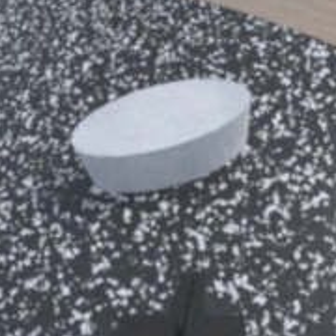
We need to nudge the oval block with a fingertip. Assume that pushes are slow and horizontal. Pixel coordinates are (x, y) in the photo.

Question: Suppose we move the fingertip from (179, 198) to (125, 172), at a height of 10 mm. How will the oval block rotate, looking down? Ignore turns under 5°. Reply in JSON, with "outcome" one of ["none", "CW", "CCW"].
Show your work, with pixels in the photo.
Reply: In the photo, it goes mostly left.
The center of mass is at (165, 136). Projected to the push's height, it's at (167, 147).
The push's line passes below the center of mass.
Pushing left, below the center of mass, turns it clockwise.
Answer: {"outcome": "CW"}
